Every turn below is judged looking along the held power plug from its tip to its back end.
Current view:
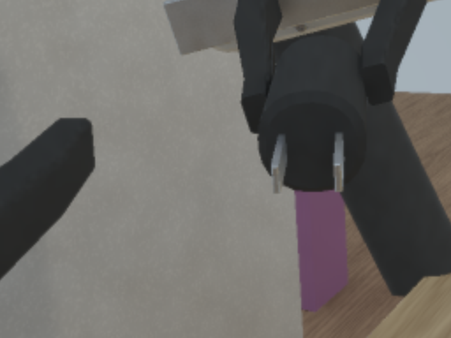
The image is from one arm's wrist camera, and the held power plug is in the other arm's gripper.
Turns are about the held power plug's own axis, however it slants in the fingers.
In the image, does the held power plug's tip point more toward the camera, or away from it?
toward
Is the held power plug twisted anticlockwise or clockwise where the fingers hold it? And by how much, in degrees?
clockwise, 12 degrees
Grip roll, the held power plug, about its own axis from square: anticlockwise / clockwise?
clockwise
